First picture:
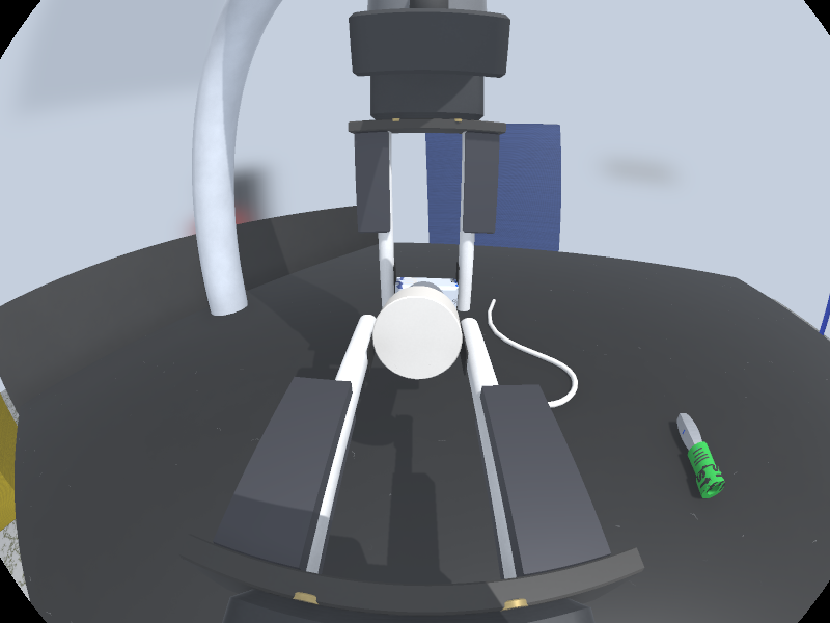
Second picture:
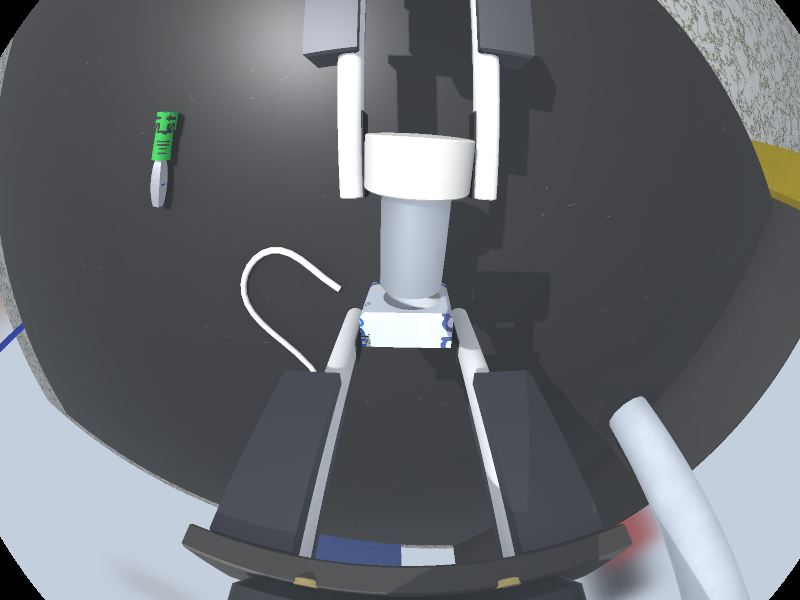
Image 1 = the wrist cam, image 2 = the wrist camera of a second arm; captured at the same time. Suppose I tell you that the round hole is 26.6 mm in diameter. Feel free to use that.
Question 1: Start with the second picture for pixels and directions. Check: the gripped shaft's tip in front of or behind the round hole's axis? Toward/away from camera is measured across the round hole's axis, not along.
in front

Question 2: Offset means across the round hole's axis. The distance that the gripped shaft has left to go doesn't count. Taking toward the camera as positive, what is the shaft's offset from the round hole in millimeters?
13 mm

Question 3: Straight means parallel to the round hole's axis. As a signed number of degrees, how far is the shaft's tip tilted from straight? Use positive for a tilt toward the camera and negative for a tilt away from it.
-8°

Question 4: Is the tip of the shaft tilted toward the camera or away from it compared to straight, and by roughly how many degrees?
Away from the camera, 8°

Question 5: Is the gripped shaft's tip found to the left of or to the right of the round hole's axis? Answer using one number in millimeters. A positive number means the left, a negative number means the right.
+1
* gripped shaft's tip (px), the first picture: (423, 302)
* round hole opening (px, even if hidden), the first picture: (422, 312)
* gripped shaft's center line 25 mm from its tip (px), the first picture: (421, 315)
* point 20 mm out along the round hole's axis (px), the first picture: (422, 327)
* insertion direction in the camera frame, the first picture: [0.00, -0.41, 0.91]
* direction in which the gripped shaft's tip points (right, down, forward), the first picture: [0.06, -0.28, 0.96]
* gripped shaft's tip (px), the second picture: (410, 282)
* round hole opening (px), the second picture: (412, 296)
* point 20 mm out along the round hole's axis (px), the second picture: (412, 255)
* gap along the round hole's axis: 12 mm
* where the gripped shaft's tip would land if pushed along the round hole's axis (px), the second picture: (410, 309)
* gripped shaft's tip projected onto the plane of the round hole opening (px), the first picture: (423, 294)
